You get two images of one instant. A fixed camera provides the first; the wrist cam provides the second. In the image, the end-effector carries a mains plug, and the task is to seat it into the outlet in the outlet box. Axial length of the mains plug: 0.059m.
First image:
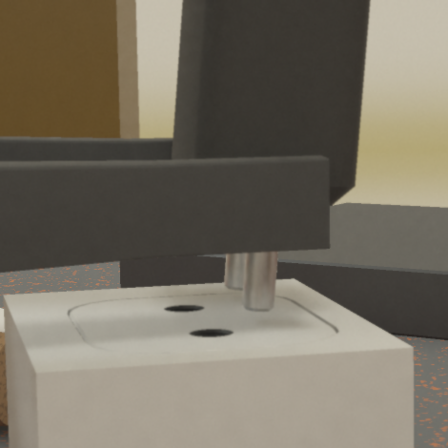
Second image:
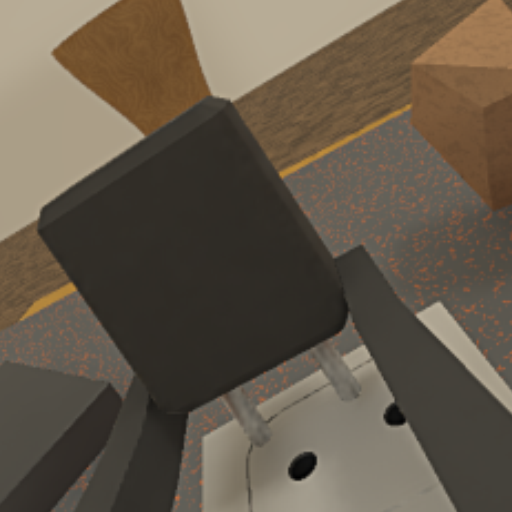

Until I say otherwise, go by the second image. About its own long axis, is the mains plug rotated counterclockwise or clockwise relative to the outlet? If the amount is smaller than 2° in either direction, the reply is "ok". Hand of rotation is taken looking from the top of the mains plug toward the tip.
clockwise
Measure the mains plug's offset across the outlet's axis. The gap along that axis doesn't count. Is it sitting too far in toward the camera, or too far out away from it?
Too far out away from it
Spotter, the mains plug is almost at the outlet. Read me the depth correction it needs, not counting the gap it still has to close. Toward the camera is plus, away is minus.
+9.6 mm
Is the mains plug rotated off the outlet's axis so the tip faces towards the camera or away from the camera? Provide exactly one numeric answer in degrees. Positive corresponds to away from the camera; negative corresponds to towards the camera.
-5
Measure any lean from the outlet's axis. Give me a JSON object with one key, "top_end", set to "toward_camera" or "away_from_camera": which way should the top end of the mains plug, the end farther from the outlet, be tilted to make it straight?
{"top_end": "toward_camera"}
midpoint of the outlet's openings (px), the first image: (197, 320)
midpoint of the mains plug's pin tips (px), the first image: (247, 298)
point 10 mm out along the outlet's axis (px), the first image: (195, 247)
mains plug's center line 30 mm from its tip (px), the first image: (263, 85)
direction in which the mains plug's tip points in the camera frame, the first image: [-0.07, 0.99, 0.10]
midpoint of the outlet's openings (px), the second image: (350, 439)
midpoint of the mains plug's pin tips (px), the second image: (307, 417)
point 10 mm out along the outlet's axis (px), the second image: (319, 395)
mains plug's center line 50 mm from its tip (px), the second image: (155, 193)
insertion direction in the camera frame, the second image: [0.56, 0.81, 0.17]
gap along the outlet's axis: 1.5 mm
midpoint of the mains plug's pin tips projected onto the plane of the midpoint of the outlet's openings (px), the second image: (311, 423)
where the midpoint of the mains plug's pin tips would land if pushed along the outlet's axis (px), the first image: (247, 309)
